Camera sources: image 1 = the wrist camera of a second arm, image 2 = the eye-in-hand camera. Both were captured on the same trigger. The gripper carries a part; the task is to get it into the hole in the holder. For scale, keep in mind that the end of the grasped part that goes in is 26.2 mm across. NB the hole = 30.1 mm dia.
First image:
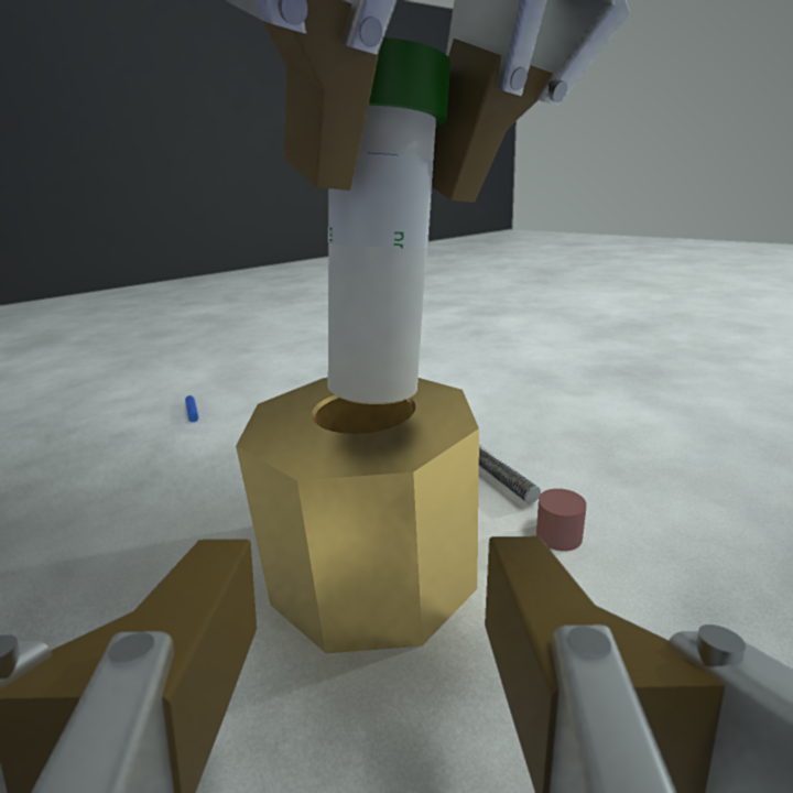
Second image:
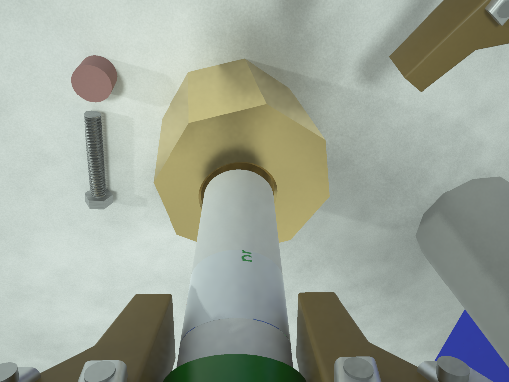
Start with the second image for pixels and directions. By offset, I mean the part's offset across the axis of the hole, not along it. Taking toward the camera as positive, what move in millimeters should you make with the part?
-5.1 mm

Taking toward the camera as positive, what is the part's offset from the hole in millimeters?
5.1 mm

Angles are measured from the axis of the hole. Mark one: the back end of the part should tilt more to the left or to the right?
right
